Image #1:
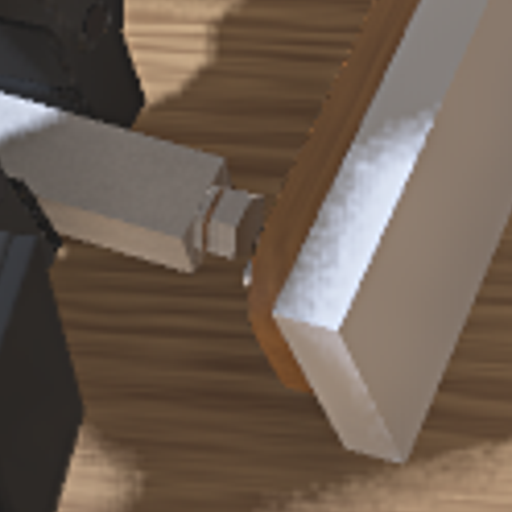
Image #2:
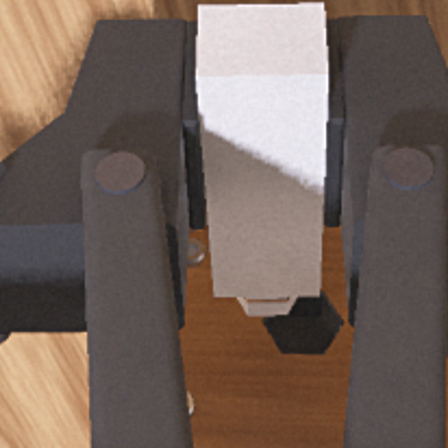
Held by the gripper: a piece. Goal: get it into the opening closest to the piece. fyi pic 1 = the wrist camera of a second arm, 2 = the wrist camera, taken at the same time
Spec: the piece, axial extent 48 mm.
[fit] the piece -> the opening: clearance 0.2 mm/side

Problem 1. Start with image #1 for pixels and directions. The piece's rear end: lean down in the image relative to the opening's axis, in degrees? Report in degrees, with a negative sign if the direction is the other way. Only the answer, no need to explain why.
-2
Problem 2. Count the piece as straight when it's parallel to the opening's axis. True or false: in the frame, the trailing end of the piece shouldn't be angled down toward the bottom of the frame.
False
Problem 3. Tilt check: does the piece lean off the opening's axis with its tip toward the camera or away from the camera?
away
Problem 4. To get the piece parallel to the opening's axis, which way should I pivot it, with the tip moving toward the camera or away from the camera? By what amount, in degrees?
toward, 5 degrees
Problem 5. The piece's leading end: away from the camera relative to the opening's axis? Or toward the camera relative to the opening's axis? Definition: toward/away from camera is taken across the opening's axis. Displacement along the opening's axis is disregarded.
toward
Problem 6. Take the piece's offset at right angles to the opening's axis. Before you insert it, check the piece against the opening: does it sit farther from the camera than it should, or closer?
Closer
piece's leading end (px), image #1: (249, 228)
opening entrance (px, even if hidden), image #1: (334, 220)
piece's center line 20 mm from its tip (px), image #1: (108, 186)
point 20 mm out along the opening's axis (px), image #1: (197, 186)
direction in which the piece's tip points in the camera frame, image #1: [0.95, 0.26, -0.18]
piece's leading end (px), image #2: (267, 285)
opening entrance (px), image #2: (303, 321)
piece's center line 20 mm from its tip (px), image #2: (265, 197)
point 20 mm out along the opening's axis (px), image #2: (304, 226)
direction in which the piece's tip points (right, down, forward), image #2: [0.02, 0.71, 0.70]
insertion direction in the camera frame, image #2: [0.01, 0.78, 0.63]
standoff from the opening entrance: 10 mm
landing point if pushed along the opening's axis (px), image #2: (267, 330)
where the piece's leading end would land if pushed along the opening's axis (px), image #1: (317, 245)
